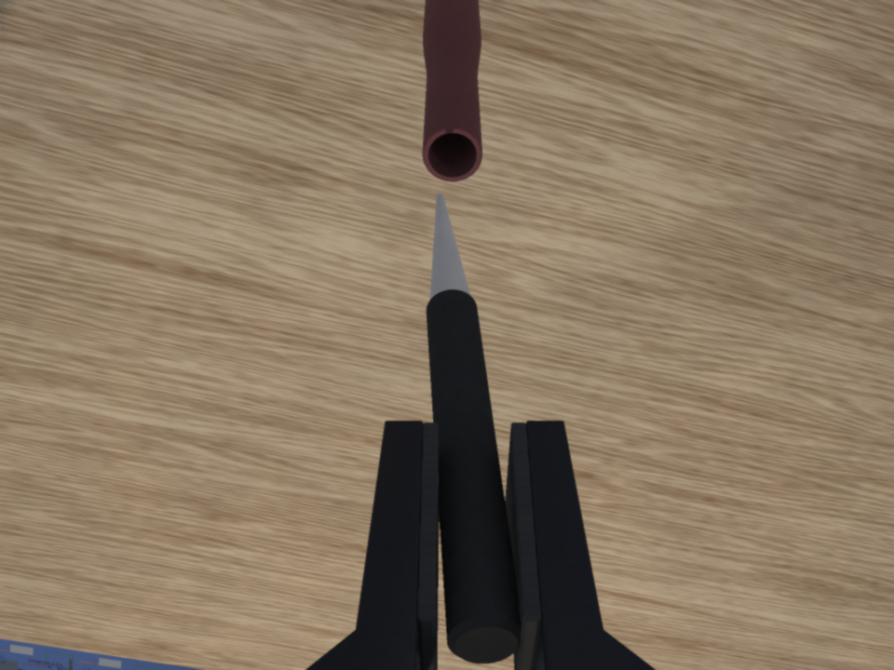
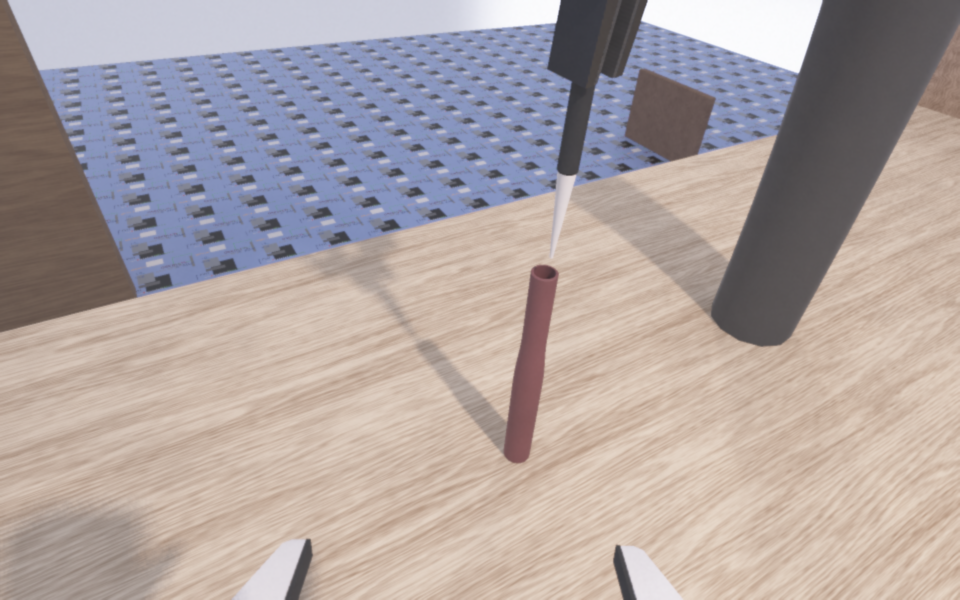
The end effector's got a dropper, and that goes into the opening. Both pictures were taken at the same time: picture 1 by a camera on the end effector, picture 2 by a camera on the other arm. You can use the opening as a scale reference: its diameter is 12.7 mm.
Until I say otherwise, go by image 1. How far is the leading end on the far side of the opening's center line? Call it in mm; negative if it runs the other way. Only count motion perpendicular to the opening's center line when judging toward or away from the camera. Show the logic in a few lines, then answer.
Image 1: leading end at (439, 196), opening at (452, 155)
Image 2: leading end at (551, 257), opening at (544, 272)
Let g be the gap along the axis, d the offset away from image 1's camera, and s the offset to the right in image 1
s ≈ -3.1 mm
In image 1 it looks 10.1 mm out along the axis: 0.44 g + 0.9 d + 0.01 s = 10.1
In image 2 it looks 8.2 mm out along the axis: 0.81 g - 0.32 d + 0.49 s = 8.2
Solving: g = 13.8 mm, d = 4.5 mm
So: +4.5
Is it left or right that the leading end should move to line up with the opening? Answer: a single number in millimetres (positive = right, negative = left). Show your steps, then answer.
Leading end at (439, 196), opening at (452, 155)
Gap along the axis ≈ 13.8 mm
Pushed straight in, it lands at (440, 171)
Its miss has a component of 11.9 px left
Scale that way ≈ 3.81 px/mm
Offset = 11.9 / 3.81 = 3.1 mm
So: +3.1
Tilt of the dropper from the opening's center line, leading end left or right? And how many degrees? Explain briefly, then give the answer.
Leading end at (439, 196)
50 mm back along its center line: (451, 312)
If it were straight, that would be at (437, 315)
The difference has a component of 14.2 px right
At about 4.84 px/mm, that's 14.2 / 4.84 = 2.9 mm
Its back end leans asin(2.9 / 50) = 3° that way, so its leading end points left
So: Left, 3°
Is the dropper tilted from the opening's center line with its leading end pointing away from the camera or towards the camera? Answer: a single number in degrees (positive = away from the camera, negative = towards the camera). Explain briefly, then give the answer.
If it were straight, the dropper would be seen about 29° from end-on
It's seen about 28° from end-on
Its back end leans 29 - 28 = 1° towards the camera, so its leading end points away from the camera
So: +1
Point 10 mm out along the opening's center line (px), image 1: (452, 173)
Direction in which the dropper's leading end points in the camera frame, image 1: [-0.06, -0.61, 0.79]
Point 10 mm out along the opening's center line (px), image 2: (547, 257)
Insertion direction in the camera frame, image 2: [-0.05, 0.77, 0.63]
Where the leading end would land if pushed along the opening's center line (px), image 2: (547, 278)
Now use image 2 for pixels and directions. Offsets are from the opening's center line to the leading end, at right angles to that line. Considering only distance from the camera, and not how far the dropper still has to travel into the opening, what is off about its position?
It is too close to the camera
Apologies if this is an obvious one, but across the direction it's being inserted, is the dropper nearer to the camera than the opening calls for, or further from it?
nearer
